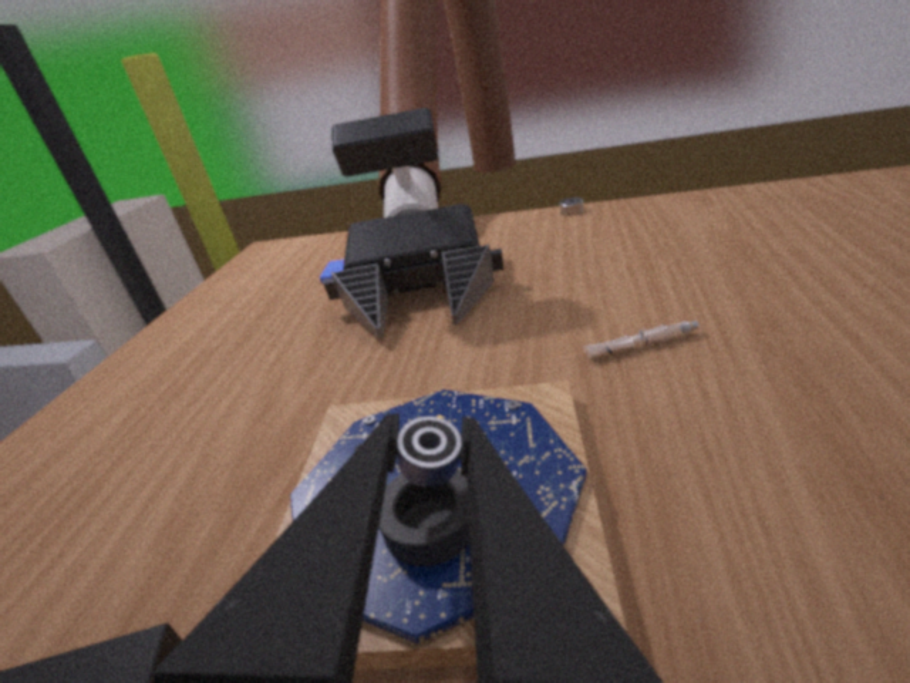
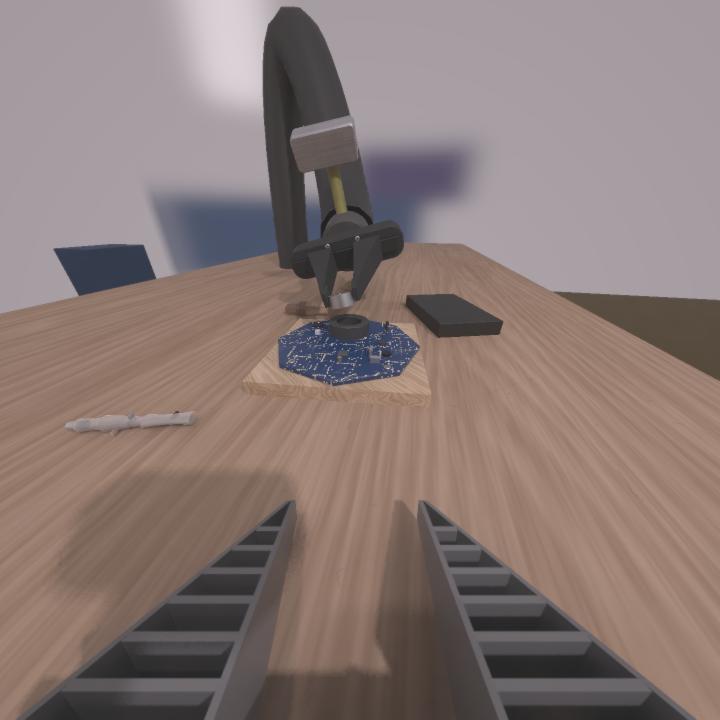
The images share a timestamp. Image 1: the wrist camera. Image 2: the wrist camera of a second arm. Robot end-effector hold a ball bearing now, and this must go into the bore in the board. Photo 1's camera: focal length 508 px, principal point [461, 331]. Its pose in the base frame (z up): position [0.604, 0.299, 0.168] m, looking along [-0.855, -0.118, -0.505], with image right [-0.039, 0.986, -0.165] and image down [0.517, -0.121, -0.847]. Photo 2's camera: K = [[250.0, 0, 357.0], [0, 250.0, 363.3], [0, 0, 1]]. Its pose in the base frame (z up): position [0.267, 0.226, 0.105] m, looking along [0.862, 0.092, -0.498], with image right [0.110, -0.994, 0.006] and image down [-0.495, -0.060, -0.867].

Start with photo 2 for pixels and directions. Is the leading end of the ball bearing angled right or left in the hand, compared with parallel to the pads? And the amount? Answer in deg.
0°
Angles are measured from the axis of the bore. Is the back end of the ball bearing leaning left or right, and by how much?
Left, 13°
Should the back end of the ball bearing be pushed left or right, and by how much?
Right, 13°
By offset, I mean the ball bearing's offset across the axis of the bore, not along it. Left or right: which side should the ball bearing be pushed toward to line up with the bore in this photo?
right
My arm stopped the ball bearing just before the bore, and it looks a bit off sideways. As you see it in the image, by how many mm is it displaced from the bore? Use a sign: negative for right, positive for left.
+4.5 mm
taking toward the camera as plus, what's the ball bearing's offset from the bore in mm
+4.4 mm
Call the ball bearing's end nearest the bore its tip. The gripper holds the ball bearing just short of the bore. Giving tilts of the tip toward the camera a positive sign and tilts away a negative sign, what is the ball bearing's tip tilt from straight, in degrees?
+10°
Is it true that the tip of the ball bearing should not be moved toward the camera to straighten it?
Yes
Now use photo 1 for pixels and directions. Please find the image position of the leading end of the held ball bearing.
[428, 460]
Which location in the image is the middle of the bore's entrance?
[424, 500]
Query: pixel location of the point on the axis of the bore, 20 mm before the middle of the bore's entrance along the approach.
[413, 460]
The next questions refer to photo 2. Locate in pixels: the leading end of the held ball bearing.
[343, 305]
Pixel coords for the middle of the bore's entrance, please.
[348, 320]
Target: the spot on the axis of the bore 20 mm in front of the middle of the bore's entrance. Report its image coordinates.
[348, 298]
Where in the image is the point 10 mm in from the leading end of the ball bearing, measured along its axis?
[340, 294]
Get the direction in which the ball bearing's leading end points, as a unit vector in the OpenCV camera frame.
[0.22, 0.91, 0.35]
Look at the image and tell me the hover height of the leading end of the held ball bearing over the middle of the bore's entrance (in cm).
1.46 cm
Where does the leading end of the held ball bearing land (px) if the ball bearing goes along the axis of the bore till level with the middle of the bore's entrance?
[343, 322]
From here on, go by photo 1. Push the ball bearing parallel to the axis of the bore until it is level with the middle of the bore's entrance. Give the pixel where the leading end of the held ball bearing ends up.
[436, 488]
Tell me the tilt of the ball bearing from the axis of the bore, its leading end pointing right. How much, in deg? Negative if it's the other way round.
-11
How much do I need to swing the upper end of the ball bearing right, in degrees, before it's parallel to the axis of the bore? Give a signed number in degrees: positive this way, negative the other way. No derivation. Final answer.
-11
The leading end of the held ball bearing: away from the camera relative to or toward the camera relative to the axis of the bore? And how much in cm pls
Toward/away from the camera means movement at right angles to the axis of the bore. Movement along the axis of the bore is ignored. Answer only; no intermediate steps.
Away, 0.37 cm
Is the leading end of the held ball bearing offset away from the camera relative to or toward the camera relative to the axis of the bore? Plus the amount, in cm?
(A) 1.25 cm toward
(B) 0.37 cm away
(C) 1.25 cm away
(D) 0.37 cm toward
B
